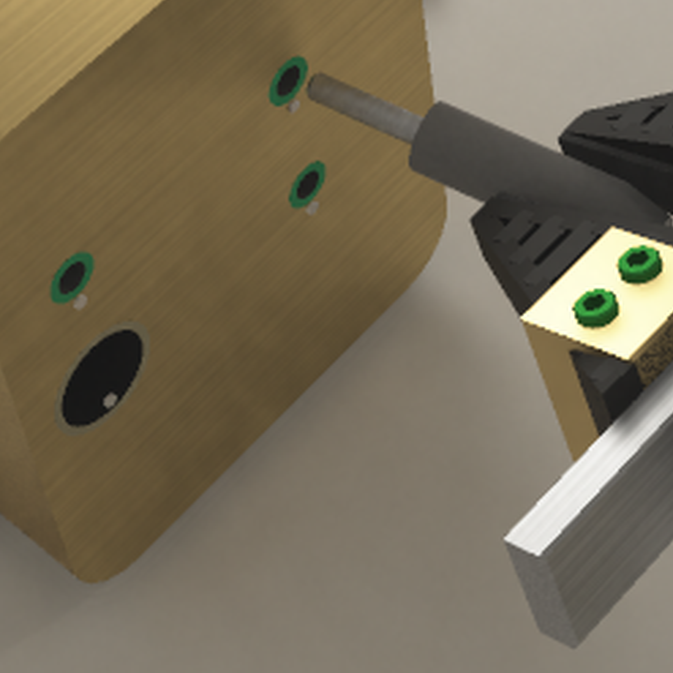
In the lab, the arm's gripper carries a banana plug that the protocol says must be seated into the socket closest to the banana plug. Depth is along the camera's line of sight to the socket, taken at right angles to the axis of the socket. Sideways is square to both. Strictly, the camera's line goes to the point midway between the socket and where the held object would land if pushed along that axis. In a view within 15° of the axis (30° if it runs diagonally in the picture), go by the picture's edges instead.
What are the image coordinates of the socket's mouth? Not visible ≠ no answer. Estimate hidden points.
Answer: (288, 81)
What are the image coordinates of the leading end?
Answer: (312, 84)
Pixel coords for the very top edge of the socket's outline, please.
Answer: (297, 66)
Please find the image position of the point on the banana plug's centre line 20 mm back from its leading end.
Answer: (441, 142)
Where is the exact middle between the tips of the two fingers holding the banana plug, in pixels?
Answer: (534, 183)
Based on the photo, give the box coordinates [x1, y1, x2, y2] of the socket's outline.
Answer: [276, 65, 300, 96]
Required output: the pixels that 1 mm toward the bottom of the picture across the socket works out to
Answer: 7.5
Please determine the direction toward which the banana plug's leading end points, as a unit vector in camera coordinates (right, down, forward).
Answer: [-0.85, -0.34, 0.40]
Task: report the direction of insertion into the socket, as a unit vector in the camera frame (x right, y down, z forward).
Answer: [-0.74, -0.41, 0.53]
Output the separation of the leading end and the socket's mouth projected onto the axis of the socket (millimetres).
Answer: 2.8
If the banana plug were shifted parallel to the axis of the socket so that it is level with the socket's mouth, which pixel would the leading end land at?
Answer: (297, 74)
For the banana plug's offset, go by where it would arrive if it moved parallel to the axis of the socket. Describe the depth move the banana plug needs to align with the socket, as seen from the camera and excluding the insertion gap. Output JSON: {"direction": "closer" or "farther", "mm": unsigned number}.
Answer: {"direction": "closer", "mm": 1.1}
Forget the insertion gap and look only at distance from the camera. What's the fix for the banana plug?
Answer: Move it toward the camera.
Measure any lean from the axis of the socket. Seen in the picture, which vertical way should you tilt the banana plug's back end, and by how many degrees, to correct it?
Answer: Down, 8°
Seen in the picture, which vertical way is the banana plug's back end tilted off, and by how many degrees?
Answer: Up, 8°
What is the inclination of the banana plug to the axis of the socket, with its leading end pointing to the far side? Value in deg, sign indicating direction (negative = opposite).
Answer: -8
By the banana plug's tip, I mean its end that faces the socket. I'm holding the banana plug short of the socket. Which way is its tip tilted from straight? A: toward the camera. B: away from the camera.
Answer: A
